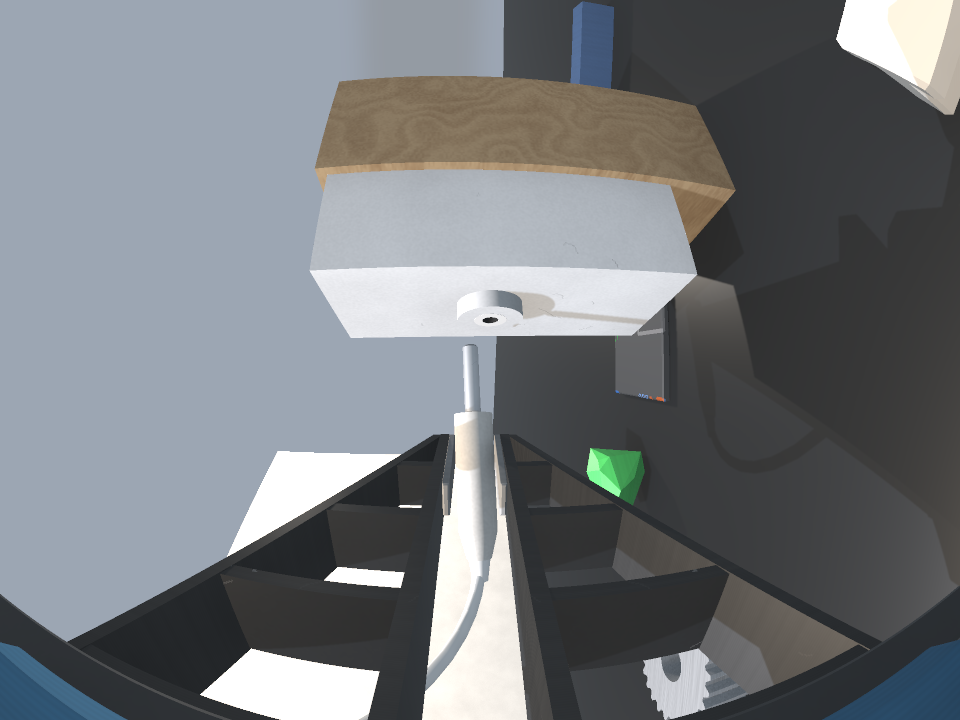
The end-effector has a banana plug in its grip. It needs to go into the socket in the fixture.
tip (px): [470, 345]
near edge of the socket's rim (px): [490, 317]
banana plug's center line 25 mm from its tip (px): [474, 441]
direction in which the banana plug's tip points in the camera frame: [-0.04, -0.96, 0.26]
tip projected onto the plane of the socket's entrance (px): [469, 322]

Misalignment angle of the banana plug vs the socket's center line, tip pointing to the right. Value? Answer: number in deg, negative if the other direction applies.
-0.6

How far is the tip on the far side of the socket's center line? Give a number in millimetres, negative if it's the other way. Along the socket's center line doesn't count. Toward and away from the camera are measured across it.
1

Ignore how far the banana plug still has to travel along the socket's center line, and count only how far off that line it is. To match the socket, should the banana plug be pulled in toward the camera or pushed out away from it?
Pulled in

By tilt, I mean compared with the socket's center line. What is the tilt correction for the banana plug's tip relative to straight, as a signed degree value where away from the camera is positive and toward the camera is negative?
+3.0°

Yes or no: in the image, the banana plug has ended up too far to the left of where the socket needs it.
Yes

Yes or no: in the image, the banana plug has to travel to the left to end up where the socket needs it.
No
